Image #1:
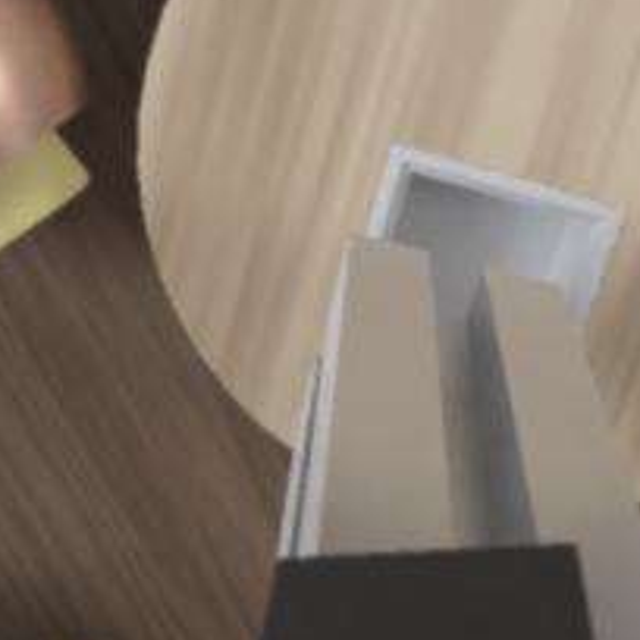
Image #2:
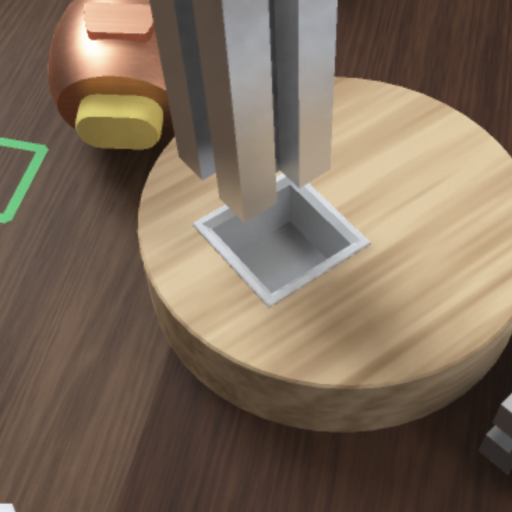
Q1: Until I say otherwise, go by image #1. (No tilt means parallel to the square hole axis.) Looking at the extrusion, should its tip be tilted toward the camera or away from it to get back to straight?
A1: away

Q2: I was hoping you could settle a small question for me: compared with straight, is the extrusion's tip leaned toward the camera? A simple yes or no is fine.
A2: Yes

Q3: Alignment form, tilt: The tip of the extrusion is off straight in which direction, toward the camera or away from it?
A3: The tip is off straight by 2.1° toward the camera.

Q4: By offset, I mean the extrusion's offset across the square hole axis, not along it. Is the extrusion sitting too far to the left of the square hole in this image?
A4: Yes

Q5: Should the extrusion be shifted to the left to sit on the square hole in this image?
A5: No

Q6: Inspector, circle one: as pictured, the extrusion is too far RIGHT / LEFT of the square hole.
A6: Left
